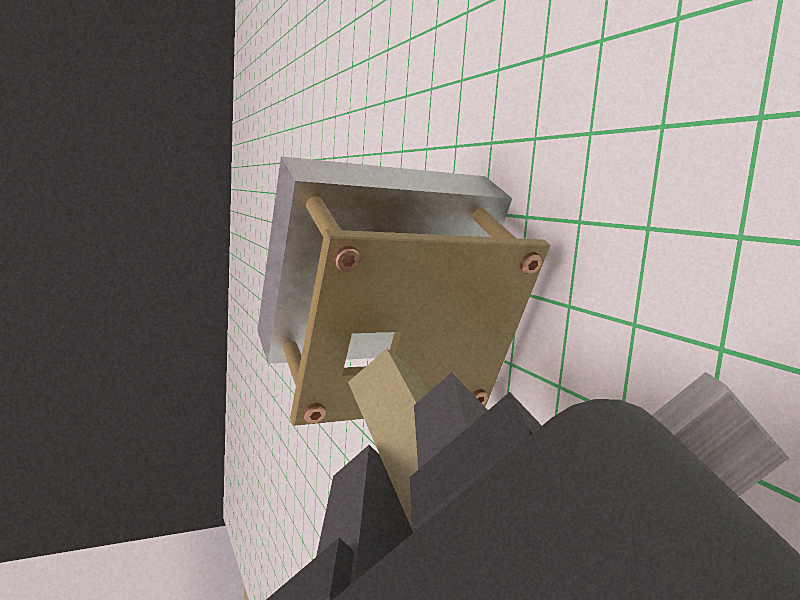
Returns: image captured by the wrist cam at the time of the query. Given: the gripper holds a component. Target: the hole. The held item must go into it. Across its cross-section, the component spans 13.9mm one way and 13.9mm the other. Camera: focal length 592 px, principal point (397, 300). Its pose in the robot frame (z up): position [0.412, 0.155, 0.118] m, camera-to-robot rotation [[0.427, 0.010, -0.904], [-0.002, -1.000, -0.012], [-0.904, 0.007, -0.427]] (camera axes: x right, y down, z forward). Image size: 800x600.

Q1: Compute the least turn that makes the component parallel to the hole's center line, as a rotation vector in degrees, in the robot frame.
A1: [0, 0, 2]
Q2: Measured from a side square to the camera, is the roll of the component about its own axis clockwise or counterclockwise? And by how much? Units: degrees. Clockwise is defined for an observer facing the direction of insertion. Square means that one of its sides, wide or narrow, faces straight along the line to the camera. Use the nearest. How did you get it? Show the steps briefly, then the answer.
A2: Across its leading end, its midline runs from (364, 392) to (401, 359)
Square to the camera, that would run from (359, 387) to (405, 364)
So it's rolled about 20° counterclockwise
Answer: 20 degrees counterclockwise
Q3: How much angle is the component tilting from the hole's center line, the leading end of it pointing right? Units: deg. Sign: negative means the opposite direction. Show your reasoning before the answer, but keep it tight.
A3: Leading end at (382, 376)
20 mm back along its center line: (410, 430)
If it were straight, that would be at (410, 428)
The difference has a component of 1.3 px left
At about 4.1 px/mm, that's 1.3 / 4.1 = 0.3 mm
Its back end leans asin(0.3 / 20) = 1° that way, so its leading end points right
Answer: 1
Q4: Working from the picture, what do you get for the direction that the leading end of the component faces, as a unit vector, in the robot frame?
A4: [-0.83, 0.56, 0.00]
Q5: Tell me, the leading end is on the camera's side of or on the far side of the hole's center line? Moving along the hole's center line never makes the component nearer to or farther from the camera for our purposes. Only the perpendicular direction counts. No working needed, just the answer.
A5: Camera's side
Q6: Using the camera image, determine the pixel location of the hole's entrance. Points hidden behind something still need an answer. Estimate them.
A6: (371, 354)
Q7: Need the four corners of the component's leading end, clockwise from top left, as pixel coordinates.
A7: (348, 382), (386, 348), (416, 370), (379, 402)
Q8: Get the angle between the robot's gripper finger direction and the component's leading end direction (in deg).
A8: 32
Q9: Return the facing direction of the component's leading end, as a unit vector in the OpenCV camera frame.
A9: [-0.35, -0.57, 0.74]
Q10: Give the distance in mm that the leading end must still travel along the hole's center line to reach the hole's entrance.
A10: 10.7 mm
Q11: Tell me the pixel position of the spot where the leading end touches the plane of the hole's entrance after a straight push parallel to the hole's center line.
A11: (369, 351)
